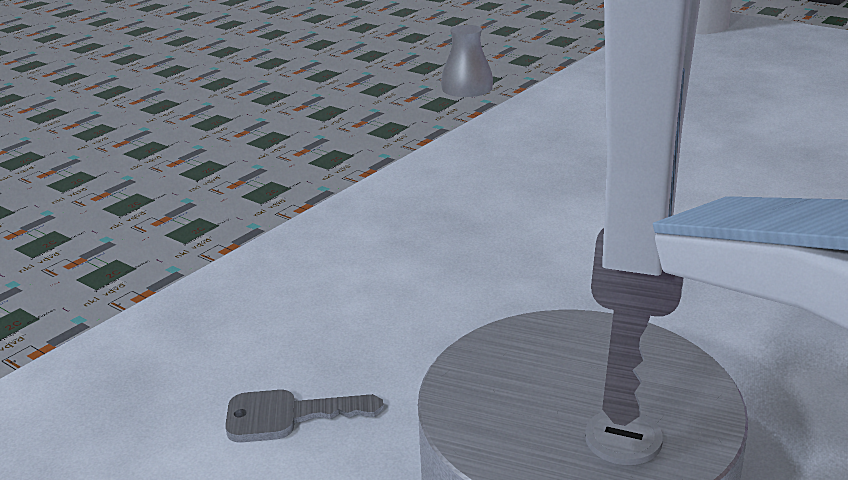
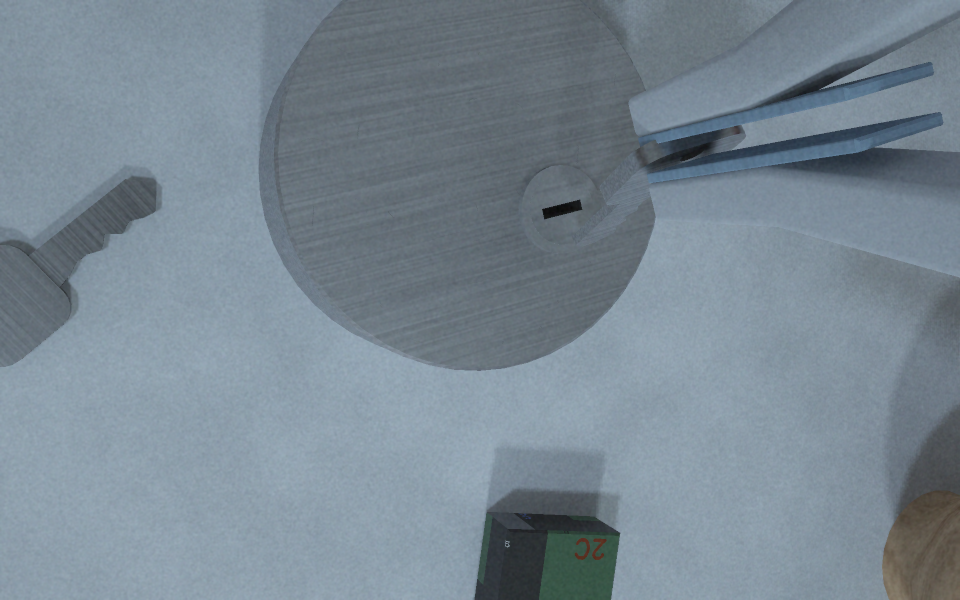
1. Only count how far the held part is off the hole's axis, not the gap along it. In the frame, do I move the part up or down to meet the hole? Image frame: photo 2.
up

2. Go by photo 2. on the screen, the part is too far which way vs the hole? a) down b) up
a

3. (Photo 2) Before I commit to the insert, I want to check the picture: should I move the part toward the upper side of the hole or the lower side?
Move it toward the upper side in the picture.

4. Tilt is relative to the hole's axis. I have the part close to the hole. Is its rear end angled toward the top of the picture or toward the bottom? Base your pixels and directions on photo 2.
Top

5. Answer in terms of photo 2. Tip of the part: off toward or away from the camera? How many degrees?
Away, 4°

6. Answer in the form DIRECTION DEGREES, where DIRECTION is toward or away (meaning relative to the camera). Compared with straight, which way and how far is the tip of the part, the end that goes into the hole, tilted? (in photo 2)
away 4

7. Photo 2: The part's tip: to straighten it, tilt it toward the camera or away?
Toward, by 4°.

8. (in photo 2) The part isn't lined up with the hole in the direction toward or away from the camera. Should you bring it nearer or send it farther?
Nearer

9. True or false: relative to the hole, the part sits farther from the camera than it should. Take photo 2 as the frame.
True

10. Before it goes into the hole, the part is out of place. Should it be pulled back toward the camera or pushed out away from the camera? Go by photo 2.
Pulled back

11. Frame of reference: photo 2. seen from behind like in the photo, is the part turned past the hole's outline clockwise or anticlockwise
anticlockwise
